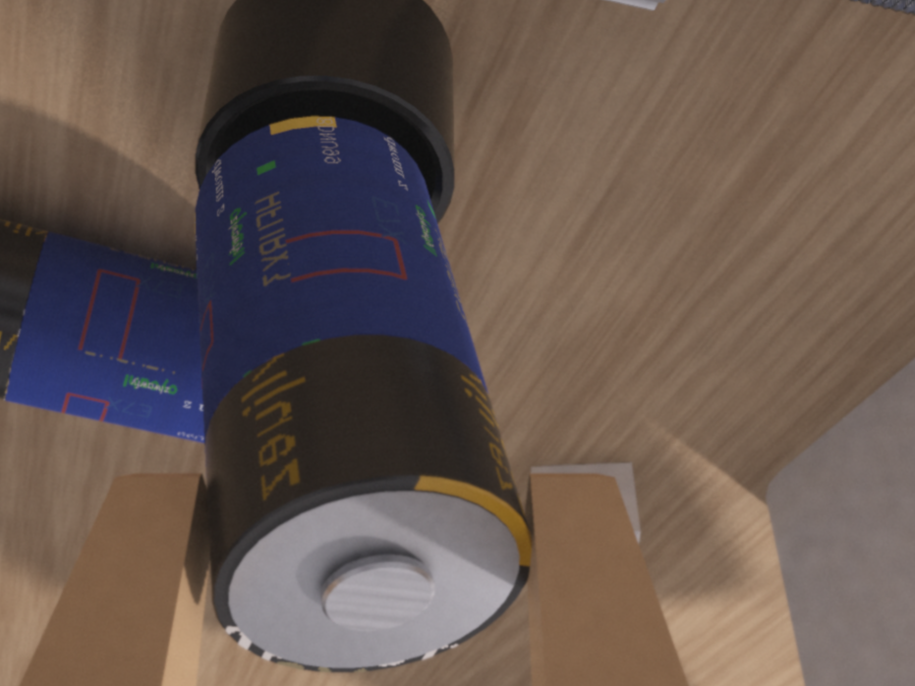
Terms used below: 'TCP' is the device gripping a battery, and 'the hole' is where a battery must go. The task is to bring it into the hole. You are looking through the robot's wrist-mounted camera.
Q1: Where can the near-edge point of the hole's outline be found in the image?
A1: (333, 95)
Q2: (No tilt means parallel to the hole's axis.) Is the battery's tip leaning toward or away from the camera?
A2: It's leaning away from the camera.
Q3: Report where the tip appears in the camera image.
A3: (313, 216)
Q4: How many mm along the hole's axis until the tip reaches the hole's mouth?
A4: 9.7 mm
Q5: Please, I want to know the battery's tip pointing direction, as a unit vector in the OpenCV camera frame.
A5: [-0.18, -0.68, 0.71]
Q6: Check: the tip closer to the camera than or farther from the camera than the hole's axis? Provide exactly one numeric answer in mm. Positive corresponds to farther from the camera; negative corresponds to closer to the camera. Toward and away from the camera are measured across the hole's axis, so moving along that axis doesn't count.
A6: -3.9
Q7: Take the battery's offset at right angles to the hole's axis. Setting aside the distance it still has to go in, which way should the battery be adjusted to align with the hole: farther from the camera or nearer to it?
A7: Farther
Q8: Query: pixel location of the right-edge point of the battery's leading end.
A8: (427, 217)
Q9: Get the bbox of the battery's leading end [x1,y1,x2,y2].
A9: [195, 115, 428, 304]
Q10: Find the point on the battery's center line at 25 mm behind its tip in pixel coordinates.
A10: (340, 371)
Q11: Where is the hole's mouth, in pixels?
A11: (325, 182)
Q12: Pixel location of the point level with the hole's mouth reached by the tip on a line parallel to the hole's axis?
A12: (318, 156)
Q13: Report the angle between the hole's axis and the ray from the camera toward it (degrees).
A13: 44
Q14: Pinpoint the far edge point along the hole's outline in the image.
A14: (318, 256)
